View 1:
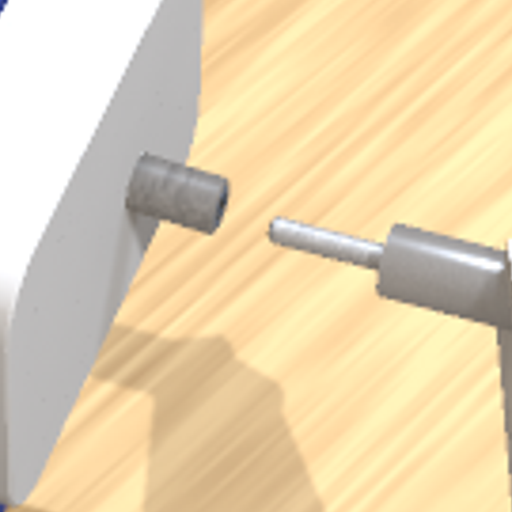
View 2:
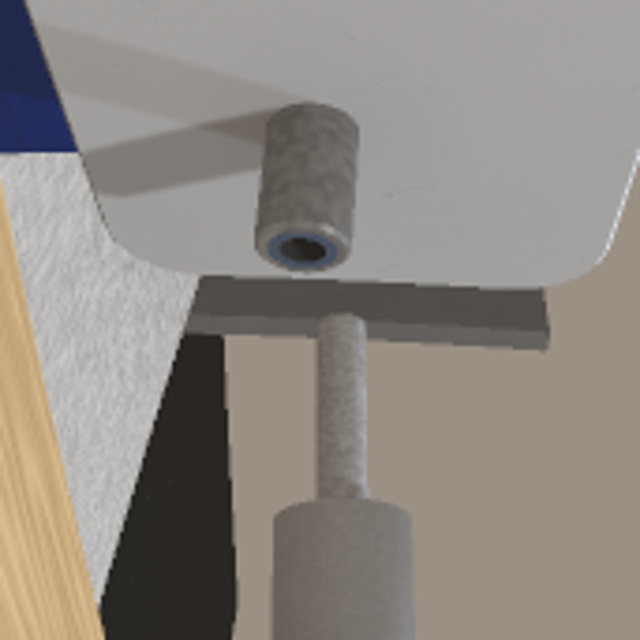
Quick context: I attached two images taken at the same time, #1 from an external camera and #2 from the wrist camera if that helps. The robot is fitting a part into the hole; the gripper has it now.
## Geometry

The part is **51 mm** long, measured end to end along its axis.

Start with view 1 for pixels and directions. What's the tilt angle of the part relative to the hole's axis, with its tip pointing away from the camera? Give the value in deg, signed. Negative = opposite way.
+3
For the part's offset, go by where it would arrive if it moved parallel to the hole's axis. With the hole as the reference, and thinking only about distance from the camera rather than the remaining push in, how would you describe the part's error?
Closer to the camera than the target
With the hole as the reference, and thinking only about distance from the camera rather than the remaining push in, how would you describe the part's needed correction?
Further from the camera
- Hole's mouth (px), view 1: x=221, y=207
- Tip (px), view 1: x=271, y=228
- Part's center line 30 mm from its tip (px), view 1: x=467, y=280
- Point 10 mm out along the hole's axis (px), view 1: x=284, y=226
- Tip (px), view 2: x=340, y=319
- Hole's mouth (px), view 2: x=302, y=250
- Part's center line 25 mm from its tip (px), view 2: x=343, y=608
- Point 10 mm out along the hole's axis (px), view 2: x=294, y=348
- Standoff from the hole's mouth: 0.92 cm
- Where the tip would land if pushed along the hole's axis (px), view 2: x=346, y=227
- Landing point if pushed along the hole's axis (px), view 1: x=212, y=211
